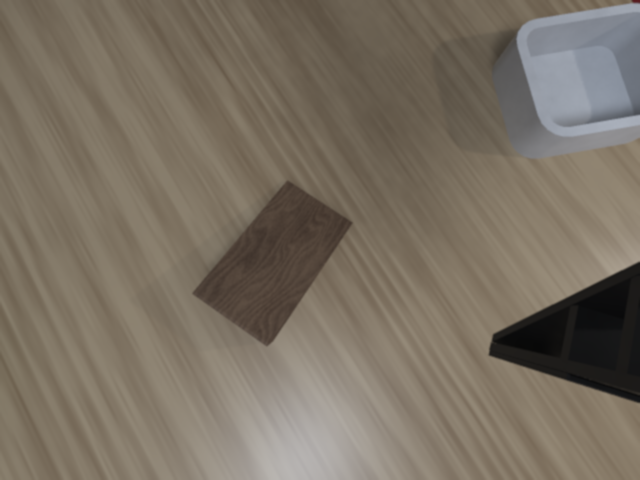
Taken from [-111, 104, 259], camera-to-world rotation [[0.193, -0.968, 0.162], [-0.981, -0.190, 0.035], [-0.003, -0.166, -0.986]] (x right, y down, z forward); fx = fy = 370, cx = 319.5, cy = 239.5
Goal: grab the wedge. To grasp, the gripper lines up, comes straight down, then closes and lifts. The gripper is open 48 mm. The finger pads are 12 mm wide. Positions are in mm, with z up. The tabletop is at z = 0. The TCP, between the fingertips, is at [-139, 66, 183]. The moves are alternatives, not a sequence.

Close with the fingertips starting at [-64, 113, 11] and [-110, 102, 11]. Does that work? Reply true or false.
false

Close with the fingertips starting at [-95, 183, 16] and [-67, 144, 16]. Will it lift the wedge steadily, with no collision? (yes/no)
no
